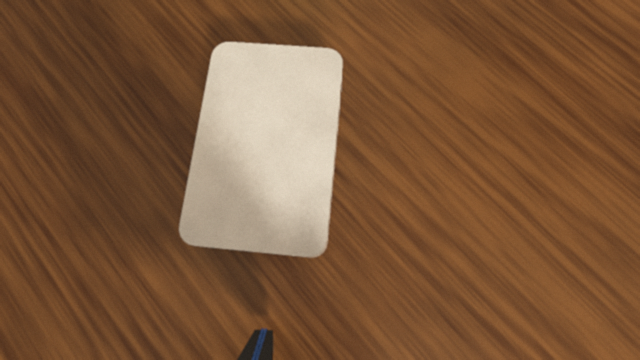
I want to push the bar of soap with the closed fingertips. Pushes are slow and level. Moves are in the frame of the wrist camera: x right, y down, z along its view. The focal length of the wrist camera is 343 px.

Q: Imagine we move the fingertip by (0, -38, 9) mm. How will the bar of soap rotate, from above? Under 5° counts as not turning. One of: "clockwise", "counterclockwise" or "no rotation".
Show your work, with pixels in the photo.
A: The push goes from (264, 336) to (269, 227).
In the photo, it goes mostly up.
The center of mass is at (270, 150).
The push's line passes through the center of mass.
Pushing up, through the center of mass, slides it with almost no turn.
Answer: no rotation
